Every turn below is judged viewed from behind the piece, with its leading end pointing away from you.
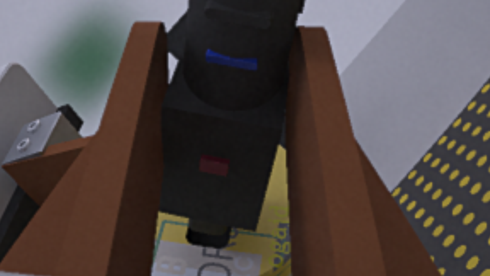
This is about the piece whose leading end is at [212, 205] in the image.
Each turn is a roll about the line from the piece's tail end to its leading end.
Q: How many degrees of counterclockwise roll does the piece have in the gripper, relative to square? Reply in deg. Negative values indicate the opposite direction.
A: -8
